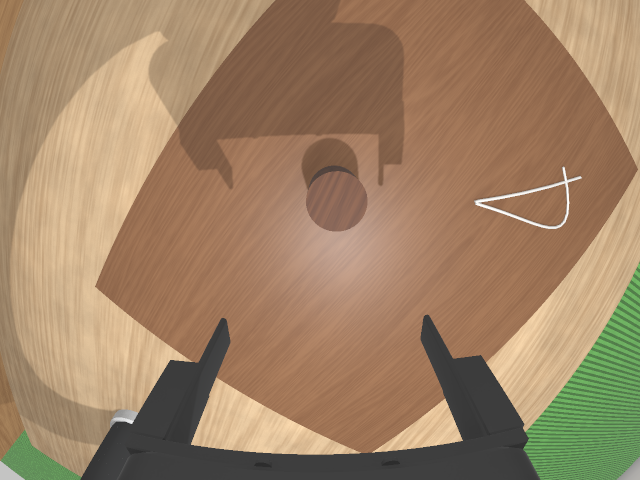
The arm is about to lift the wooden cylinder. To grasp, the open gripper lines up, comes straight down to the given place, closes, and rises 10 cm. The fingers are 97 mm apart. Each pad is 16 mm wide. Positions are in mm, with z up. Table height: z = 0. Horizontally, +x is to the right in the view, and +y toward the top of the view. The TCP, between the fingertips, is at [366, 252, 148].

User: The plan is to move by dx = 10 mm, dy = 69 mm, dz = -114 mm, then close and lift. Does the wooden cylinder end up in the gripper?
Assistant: No

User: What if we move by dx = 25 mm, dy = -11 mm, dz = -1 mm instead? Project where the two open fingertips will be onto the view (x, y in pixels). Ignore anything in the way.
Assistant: [279, 349] and [461, 341]

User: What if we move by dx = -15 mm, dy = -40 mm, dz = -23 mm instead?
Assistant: [223, 362] and [379, 362]

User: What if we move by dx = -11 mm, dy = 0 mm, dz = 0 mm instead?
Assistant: [209, 329] and [401, 328]

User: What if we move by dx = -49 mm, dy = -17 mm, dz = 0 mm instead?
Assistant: [152, 349] and [323, 357]

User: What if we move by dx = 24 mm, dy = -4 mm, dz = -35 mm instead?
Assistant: [283, 306] and [441, 301]

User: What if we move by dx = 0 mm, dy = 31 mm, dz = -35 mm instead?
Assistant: [238, 249] and [411, 246]

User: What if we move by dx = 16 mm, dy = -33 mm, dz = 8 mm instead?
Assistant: [262, 390] and [442, 383]

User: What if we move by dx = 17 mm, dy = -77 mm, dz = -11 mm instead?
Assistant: [275, 416] and [422, 411]
